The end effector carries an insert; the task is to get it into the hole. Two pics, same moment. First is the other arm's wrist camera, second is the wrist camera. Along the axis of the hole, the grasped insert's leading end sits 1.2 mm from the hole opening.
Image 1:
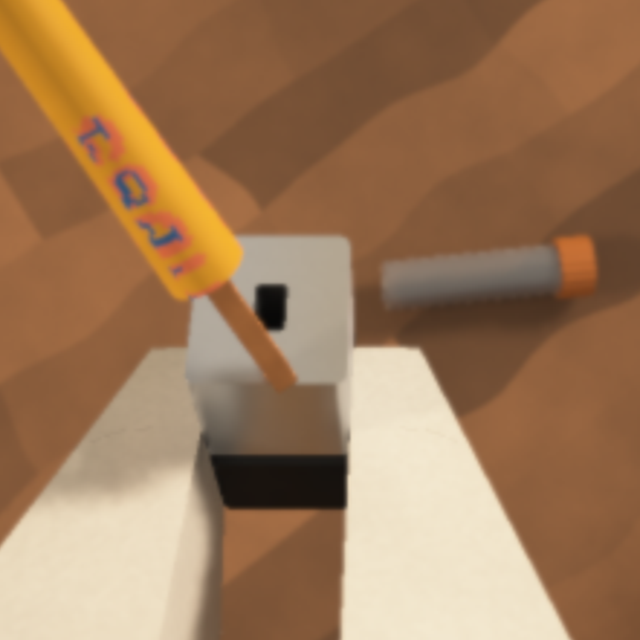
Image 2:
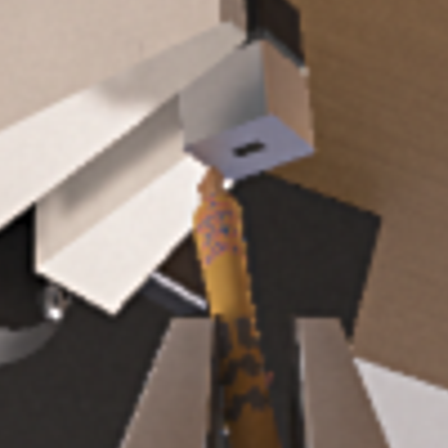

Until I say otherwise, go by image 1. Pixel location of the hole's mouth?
[270, 307]

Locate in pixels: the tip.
[282, 376]

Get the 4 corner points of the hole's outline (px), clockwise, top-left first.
[257, 285], [286, 285], [283, 329], [253, 329]

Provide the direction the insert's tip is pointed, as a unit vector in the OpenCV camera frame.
[0.45, 0.70, 0.56]

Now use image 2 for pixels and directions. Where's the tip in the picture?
[209, 177]

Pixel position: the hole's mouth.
[248, 149]

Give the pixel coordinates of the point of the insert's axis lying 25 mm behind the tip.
[226, 277]

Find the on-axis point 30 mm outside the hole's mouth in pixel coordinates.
[268, 362]

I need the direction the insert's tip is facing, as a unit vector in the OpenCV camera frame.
[-0.11, -0.43, 0.89]

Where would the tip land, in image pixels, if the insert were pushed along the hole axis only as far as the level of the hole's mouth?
[208, 169]

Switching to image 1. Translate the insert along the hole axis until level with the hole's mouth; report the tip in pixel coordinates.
[283, 384]

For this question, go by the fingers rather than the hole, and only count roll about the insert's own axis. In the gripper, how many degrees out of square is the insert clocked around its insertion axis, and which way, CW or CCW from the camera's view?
30° CW

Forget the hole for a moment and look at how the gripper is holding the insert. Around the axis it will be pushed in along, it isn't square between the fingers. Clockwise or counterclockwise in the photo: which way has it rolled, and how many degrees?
clockwise, 30 degrees

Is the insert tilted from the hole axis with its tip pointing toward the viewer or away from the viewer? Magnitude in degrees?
24° toward

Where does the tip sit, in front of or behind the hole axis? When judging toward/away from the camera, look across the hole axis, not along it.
In front

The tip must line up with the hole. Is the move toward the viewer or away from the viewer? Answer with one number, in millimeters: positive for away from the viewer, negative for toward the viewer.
7.2

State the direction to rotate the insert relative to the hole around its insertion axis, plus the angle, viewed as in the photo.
clockwise, 27°

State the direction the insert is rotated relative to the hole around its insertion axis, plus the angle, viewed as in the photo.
counterclockwise, 27°

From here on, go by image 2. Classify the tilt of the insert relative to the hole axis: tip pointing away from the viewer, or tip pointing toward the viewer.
Away

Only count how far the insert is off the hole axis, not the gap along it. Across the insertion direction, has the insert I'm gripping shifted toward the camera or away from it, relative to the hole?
It has shifted away from the camera.

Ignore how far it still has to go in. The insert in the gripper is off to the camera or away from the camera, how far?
Away from the camera, 4.6 mm.

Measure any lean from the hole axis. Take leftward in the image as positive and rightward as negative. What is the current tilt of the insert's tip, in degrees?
3°

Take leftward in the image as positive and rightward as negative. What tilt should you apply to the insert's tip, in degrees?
-3°

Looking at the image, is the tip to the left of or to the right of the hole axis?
Left

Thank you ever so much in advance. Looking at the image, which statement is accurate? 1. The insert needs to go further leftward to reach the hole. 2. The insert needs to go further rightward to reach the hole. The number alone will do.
2
